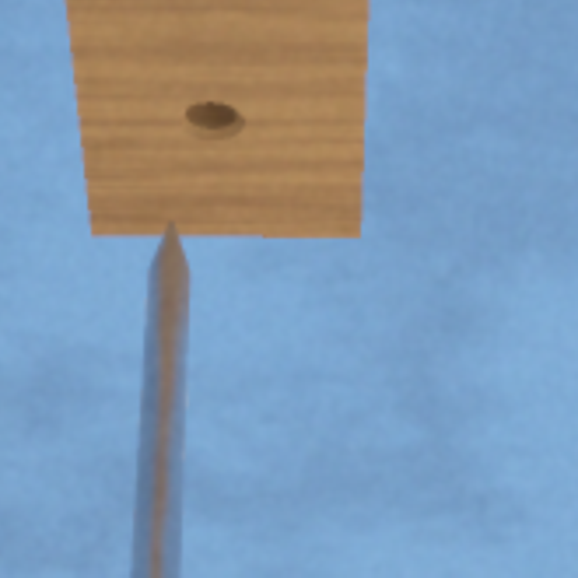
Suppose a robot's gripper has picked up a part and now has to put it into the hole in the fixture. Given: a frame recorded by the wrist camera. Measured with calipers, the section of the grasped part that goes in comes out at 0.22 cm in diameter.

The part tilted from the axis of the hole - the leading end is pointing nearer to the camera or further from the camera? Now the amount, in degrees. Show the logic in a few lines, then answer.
If it were straight, the part would be seen about 61° from end-on
It's seen about 45° from end-on
Its tail end leans 61 - 45 = 16° nearer to the camera, so its leading end points further from the camera
Answer: Further, 16°

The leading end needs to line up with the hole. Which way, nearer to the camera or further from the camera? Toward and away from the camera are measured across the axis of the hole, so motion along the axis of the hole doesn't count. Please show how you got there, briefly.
Leading end at (171, 223), hole at (211, 121)
Gap along the axis ≈ 7.3 mm
Pushed straight in, it lands at (178, 98)
Its miss has a component of 21.8 px nearer to the camera
Scale that way ≈ 10.13 px/mm
Offset = 21.8 / 10.13 = 2.2 mm
Answer: Further
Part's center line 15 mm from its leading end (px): (160, 473)
